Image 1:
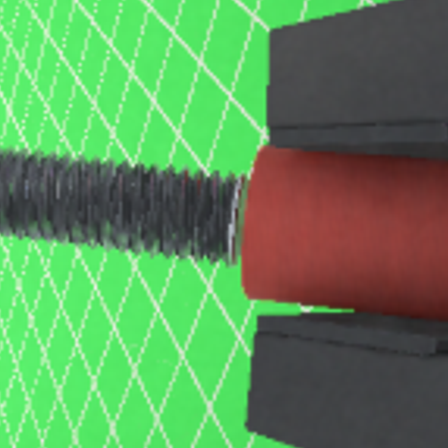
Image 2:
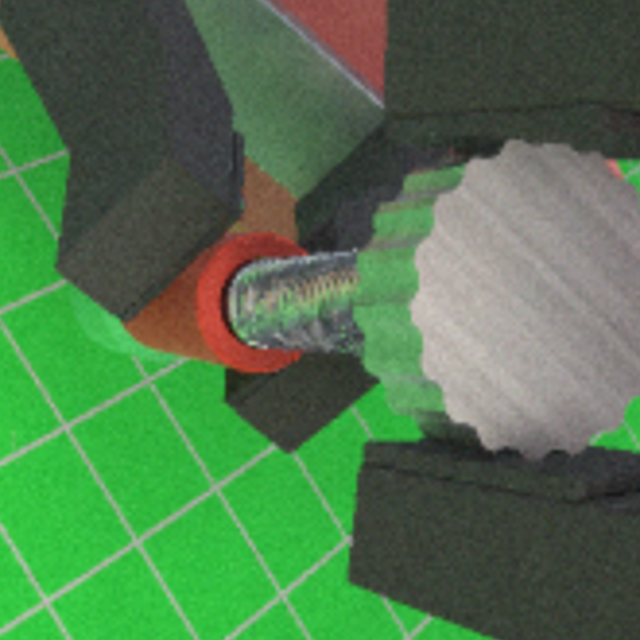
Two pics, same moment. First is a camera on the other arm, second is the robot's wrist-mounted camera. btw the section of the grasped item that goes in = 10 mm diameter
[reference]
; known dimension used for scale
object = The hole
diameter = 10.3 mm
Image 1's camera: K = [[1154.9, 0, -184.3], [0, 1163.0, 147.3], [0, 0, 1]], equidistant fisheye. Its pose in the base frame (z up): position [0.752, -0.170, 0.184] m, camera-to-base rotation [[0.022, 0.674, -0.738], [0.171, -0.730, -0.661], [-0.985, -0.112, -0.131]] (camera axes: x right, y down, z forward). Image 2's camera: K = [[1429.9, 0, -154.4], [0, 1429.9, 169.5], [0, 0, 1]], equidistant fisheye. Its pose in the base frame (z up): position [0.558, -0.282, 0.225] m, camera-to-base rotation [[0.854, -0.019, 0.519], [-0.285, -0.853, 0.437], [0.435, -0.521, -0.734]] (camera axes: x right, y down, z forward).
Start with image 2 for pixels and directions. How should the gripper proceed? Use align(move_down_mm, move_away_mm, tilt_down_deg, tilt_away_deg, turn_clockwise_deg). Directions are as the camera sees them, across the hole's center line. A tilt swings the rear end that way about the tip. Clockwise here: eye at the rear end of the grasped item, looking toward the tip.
align(-0.1, 0.0, 2, 0, 0)
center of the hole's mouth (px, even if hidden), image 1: (254, 221)
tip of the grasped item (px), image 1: (241, 220)
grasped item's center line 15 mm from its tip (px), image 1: (100, 203)
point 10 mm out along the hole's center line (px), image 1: (159, 211)
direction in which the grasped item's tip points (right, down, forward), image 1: [0.88, 0.10, -0.46]
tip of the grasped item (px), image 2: (266, 304)
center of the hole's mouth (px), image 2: (262, 302)
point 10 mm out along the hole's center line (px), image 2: (298, 306)
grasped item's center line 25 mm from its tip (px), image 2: (367, 302)
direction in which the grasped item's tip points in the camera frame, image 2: [-0.10, 0.09, 0.99]
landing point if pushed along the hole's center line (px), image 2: (262, 303)
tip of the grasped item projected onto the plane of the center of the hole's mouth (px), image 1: (254, 221)
